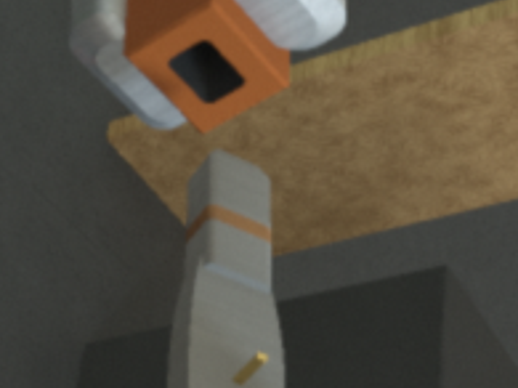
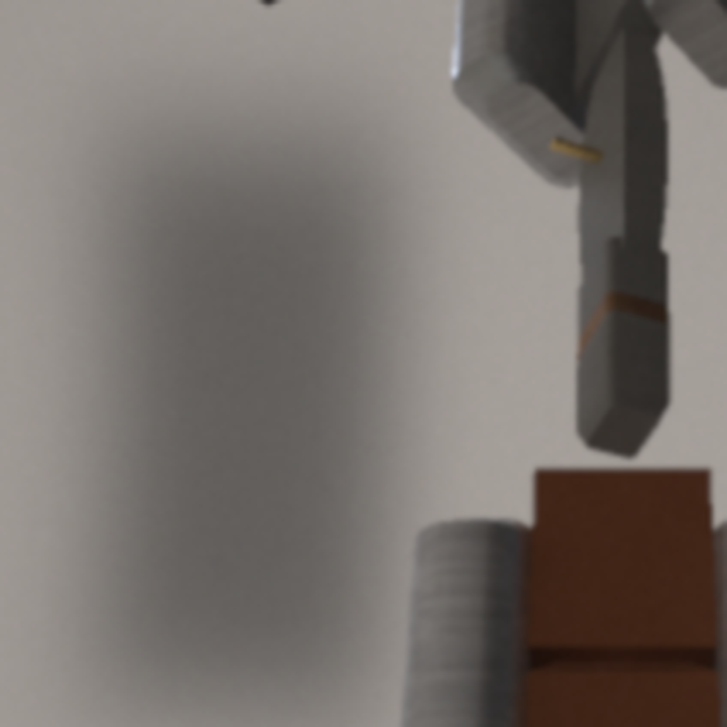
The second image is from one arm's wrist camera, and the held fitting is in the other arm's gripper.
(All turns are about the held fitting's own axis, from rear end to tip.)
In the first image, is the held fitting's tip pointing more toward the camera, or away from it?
away

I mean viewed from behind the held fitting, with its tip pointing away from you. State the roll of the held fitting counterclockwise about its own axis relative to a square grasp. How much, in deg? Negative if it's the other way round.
-30.6
